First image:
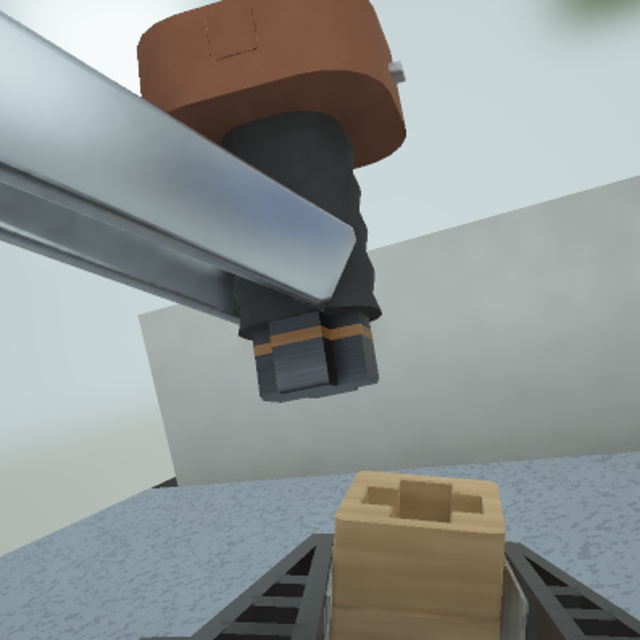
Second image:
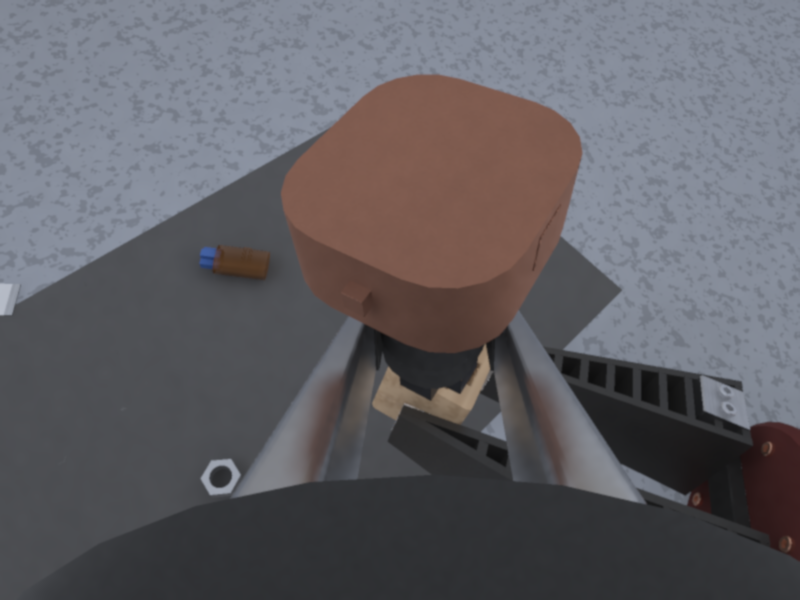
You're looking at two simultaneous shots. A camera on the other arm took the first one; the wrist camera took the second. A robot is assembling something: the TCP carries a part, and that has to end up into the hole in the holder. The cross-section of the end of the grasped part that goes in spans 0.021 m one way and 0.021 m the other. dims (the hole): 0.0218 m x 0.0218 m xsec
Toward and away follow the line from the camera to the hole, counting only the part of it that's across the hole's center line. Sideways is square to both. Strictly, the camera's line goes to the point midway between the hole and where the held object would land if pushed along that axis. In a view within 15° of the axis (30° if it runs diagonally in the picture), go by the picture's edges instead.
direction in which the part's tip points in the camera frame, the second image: [0.04, 0.59, 0.81]
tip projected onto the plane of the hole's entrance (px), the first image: (316, 486)
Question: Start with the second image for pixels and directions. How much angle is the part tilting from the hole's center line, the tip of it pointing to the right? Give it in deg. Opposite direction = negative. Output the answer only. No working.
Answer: 13
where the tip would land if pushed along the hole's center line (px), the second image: (415, 400)
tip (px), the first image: (321, 392)
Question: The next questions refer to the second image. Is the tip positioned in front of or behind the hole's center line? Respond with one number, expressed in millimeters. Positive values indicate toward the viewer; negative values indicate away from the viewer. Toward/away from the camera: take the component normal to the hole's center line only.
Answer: 21
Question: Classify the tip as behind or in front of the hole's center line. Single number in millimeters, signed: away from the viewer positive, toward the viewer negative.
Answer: -21
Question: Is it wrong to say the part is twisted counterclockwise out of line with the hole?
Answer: Yes
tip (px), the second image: (434, 364)
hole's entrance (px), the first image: (423, 498)
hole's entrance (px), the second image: (445, 357)
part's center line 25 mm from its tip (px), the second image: (434, 313)
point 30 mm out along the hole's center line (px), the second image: (479, 296)
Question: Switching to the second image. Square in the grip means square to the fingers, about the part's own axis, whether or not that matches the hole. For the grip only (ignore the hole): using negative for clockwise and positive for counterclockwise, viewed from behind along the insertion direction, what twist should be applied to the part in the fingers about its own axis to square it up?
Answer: 30°
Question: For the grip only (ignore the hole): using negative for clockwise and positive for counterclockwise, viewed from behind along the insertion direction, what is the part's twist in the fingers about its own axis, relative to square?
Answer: -30°
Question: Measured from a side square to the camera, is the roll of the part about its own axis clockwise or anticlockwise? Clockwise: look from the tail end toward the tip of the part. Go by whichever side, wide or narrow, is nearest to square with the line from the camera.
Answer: clockwise
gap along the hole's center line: 18 mm
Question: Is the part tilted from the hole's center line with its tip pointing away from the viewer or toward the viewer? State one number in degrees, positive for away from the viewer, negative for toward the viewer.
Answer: 15
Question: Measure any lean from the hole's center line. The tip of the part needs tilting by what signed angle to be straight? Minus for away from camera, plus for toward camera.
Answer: +15°
